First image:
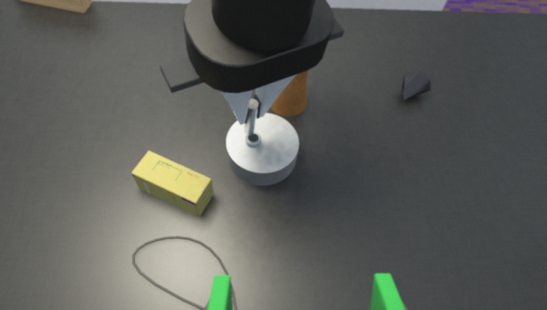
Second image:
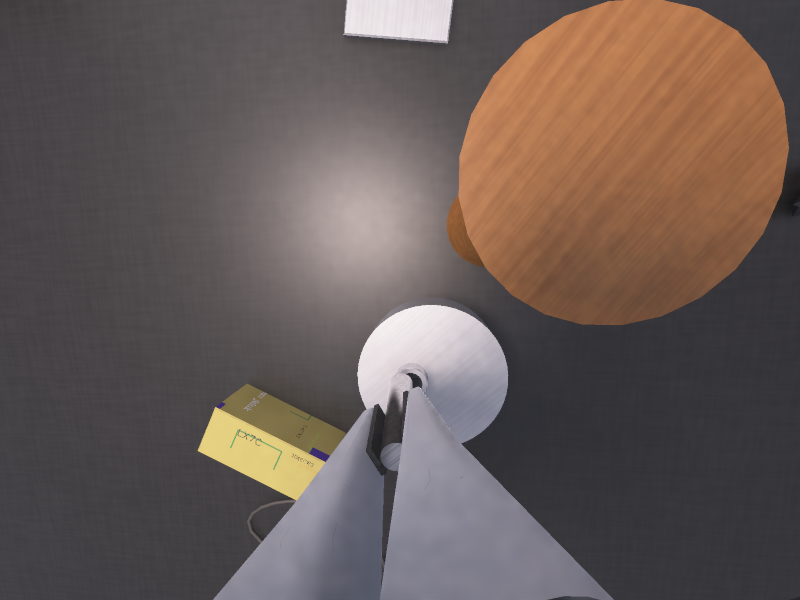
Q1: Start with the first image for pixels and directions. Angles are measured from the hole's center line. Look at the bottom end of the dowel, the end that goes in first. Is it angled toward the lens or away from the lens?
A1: away

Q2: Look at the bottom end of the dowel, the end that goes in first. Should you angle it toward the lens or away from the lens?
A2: toward

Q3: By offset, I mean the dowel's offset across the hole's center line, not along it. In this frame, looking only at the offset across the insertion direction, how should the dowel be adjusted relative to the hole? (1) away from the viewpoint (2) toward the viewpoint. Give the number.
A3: 2

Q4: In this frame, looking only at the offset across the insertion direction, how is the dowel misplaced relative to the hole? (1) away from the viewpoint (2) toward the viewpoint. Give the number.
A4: 1

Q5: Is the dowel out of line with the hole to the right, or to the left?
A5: left

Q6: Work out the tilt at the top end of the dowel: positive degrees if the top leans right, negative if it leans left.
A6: +3°

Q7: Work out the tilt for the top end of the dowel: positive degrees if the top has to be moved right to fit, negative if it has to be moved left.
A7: -3°

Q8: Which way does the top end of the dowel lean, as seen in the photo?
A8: Right
